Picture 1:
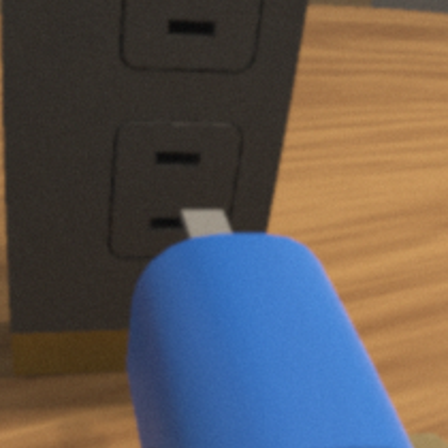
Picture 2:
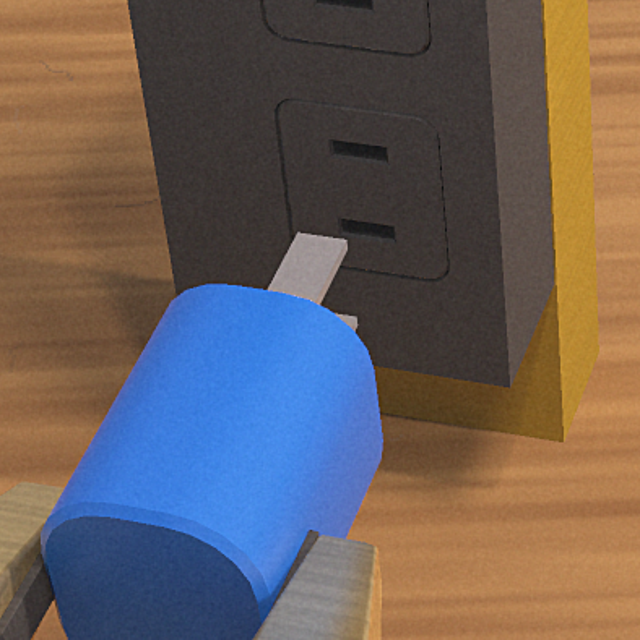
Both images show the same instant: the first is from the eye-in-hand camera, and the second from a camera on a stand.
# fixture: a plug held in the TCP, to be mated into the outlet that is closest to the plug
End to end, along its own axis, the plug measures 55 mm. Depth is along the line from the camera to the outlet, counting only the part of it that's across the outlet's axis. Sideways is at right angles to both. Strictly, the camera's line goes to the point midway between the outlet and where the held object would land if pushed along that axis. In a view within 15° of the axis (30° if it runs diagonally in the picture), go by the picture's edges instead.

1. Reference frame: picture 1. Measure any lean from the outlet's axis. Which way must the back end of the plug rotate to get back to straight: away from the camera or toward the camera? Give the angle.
Toward the camera, 2°
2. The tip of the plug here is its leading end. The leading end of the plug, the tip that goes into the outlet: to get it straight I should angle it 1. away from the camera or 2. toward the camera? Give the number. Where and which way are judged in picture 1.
1
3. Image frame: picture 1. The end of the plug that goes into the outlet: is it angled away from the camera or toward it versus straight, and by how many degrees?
Toward the camera, 2°
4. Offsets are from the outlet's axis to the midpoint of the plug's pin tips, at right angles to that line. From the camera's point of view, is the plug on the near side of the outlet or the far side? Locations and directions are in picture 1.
The far side.
